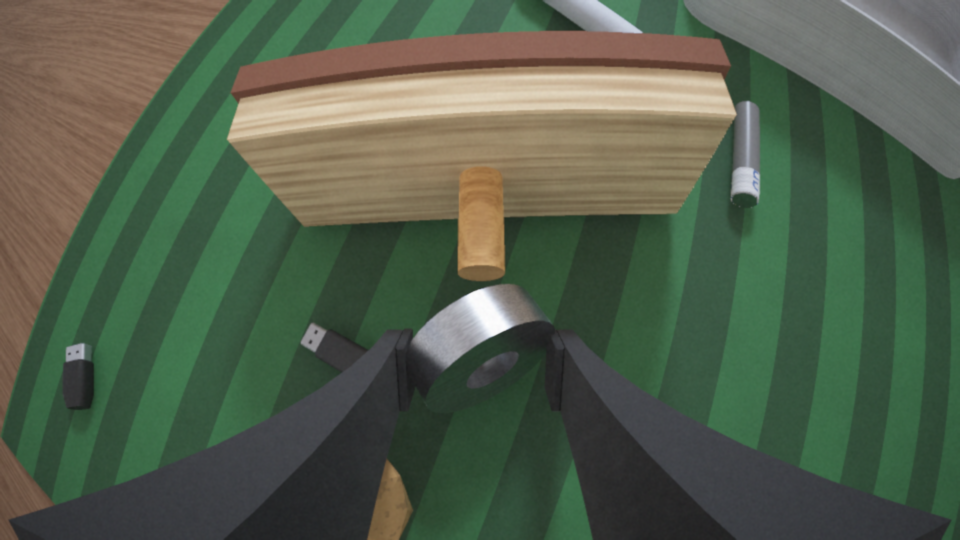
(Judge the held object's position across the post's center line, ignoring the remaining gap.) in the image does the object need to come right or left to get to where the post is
right

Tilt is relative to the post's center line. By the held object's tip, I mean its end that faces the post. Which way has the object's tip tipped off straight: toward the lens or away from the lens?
Away from the lens, by 17°.

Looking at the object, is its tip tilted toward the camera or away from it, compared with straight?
away

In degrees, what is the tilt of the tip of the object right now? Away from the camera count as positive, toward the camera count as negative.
+17°

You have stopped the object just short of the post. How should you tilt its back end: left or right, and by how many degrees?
Left, 30°

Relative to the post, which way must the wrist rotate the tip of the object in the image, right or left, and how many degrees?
Right, 30 degrees

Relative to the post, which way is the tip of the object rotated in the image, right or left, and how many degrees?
Left, 30 degrees

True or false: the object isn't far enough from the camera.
False

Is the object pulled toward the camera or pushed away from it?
pushed
